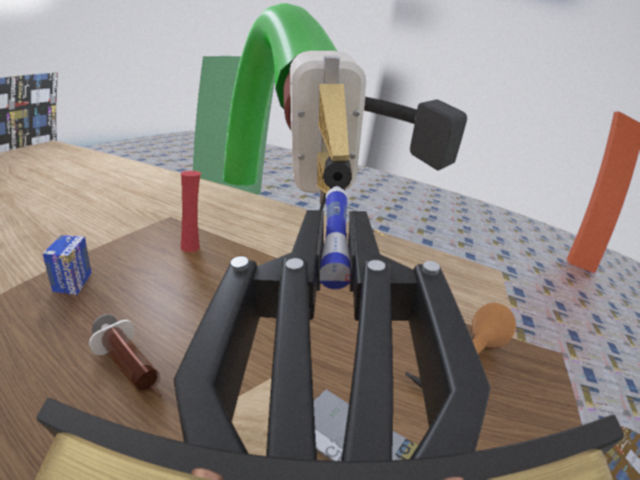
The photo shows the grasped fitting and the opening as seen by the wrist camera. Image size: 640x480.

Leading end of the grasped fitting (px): (336, 190)
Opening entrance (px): (337, 176)
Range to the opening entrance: 17.5 cm
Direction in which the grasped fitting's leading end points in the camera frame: [0.05, -0.51, 0.86]
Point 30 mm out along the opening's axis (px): (337, 195)
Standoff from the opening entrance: 17.2 mm
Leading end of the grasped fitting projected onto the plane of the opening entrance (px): (337, 180)
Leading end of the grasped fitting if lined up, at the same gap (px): (337, 186)
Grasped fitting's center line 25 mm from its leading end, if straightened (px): (336, 210)

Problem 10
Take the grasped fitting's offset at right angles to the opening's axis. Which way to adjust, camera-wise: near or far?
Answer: Near.

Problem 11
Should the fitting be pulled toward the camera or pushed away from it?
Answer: pulled

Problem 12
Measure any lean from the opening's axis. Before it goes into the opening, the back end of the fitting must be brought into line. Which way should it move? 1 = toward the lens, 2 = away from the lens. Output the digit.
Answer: 1
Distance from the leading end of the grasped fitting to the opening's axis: 2.4 mm
